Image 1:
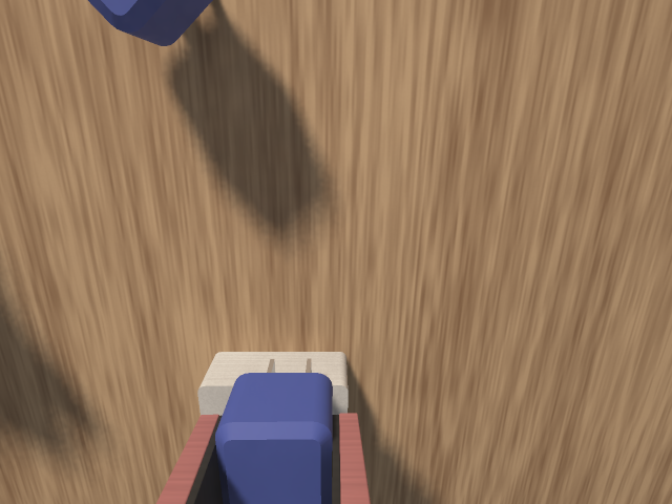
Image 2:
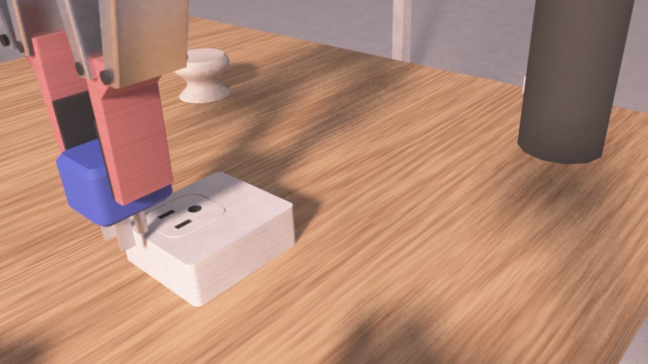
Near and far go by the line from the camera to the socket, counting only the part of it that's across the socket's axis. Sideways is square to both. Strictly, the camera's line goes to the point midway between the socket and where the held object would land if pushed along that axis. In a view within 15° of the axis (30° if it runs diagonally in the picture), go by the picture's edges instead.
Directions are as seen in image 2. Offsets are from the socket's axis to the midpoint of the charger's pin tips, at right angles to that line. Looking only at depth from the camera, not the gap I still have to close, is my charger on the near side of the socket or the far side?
It's on the near side.
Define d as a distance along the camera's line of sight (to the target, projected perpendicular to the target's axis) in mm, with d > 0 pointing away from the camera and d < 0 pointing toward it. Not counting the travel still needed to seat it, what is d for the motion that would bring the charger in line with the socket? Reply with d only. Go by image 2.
12
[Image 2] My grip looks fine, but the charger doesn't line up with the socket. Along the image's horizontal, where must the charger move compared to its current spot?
To the right of it.
